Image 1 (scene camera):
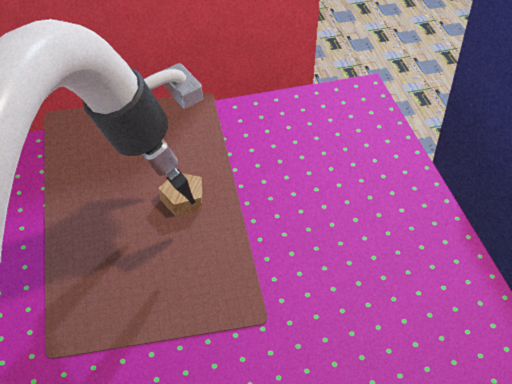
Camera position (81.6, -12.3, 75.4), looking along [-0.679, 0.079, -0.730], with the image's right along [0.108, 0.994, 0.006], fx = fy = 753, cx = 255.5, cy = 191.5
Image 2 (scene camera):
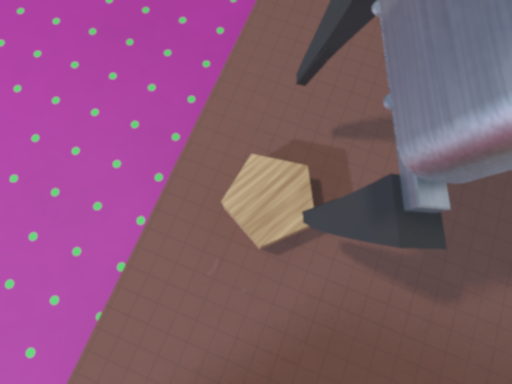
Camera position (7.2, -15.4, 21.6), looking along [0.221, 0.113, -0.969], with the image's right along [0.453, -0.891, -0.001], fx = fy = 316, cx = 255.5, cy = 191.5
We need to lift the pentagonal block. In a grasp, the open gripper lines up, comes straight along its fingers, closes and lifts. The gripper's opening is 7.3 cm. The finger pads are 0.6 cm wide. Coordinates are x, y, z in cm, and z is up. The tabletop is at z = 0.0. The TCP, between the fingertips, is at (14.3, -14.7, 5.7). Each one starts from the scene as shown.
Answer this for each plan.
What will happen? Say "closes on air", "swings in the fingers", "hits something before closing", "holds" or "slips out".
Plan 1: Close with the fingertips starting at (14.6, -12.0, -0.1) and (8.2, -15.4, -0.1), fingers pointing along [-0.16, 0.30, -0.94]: hits something before closing
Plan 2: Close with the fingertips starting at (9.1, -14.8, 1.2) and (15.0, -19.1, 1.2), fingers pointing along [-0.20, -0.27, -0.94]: hits something before closing
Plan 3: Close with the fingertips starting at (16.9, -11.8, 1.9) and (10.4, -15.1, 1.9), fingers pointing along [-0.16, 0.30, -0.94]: hits something before closing
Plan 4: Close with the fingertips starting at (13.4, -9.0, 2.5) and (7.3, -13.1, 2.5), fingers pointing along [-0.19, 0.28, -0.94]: closes on air
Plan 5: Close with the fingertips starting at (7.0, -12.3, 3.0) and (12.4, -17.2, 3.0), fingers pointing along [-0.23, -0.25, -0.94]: closes on air
